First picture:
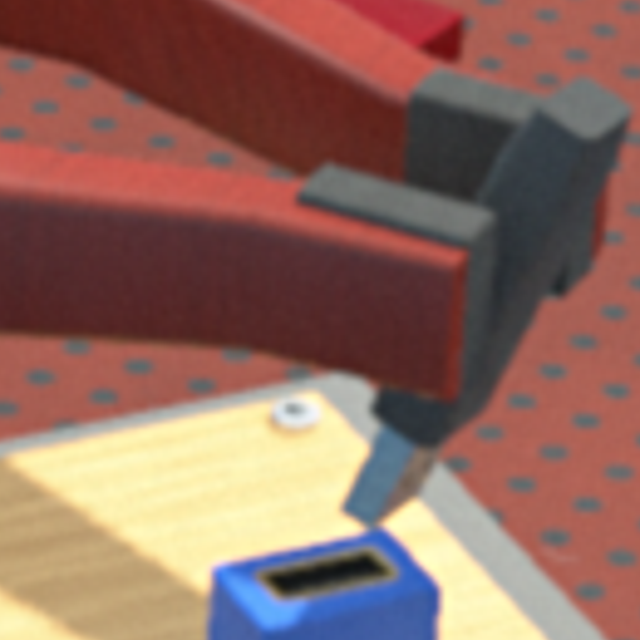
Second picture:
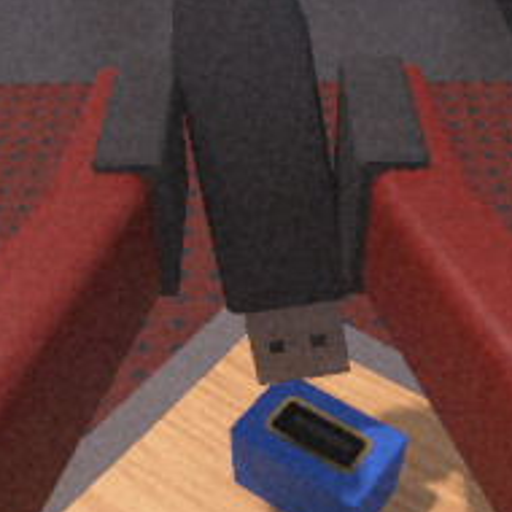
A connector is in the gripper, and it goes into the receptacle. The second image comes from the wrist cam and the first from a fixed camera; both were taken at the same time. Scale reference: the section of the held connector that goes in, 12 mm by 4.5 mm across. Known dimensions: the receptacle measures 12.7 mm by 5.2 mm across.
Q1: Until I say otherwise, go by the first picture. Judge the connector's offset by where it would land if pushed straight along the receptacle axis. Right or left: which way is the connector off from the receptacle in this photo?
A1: It's off to the right.
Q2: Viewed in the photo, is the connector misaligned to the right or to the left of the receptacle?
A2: Right
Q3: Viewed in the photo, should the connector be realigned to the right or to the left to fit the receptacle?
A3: Left
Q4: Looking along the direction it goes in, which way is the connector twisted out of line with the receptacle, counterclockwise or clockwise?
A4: It's twisted 37° counterclockwise out of line.
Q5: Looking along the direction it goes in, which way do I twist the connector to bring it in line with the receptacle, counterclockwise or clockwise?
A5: Twist it 37° clockwise.
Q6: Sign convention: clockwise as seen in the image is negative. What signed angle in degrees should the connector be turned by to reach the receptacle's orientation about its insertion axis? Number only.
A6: -37
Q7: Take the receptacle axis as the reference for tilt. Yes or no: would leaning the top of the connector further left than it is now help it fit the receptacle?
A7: yes
